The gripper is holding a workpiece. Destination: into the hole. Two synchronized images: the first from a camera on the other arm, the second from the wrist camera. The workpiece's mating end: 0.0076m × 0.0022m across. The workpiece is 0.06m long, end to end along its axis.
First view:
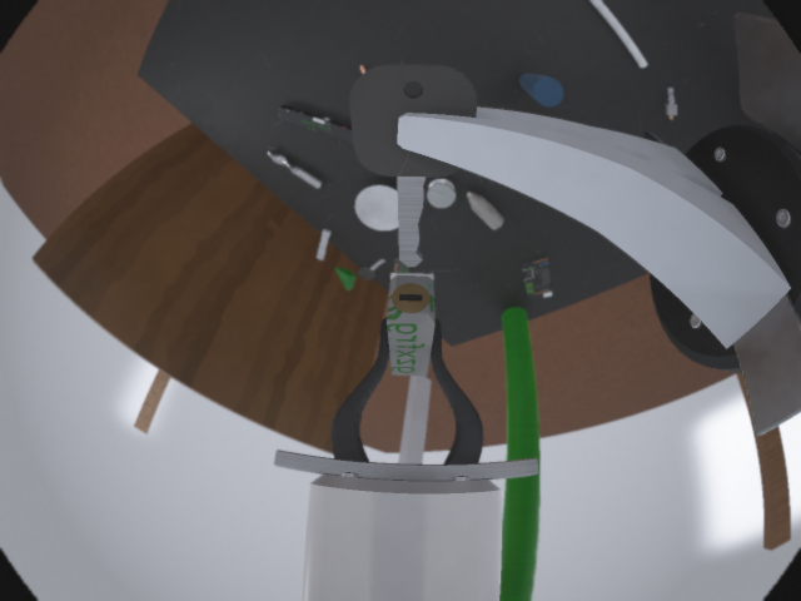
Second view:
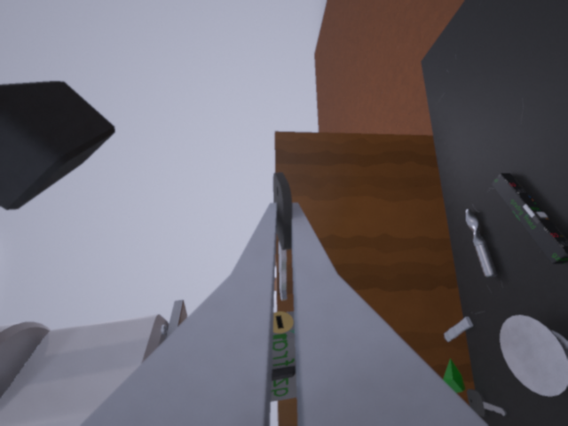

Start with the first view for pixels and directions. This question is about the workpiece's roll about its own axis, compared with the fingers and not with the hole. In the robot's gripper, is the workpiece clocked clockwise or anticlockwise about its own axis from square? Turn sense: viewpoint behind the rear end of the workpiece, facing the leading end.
anticlockwise
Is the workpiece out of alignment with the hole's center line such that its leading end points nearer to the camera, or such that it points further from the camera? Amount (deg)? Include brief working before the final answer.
If it were straight, the workpiece would be seen about 45° from end-on
It's seen about 45° from end-on
Its rear end leans 45 - 45 = 0°
=> 0 deg
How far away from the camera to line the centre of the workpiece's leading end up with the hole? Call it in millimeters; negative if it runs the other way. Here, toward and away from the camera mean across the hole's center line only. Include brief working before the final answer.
The first view: leading end at (411, 264), hole at (410, 297)
The second view: leading end at (283, 298), hole at (279, 321)
Let g be the gap along the axis, d the offset away from the first view's camera, and s the offset to the right in the first view
s ≈ 0.0 mm
In the first view it looks 10.7 mm out along the axis: 0.62 g + 0.79 d = 10.7
In the second view it looks 2.1 mm across the axis (right is positive): 0.99 d + 0.14 s = 2.1
Solving: g = 14.6 mm, d = 2.1 mm
=> -2.1
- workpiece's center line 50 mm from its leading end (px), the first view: (413, 106)
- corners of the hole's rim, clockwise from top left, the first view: (399, 294), (422, 294), (422, 301), (398, 300)
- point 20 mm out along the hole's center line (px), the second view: (278, 290)
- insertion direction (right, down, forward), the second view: [0.01, 0.90, 0.44]
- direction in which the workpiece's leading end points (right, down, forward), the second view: [0.01, 0.90, 0.44]
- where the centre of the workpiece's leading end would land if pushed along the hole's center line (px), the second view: (283, 321)
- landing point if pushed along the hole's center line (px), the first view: (410, 292)
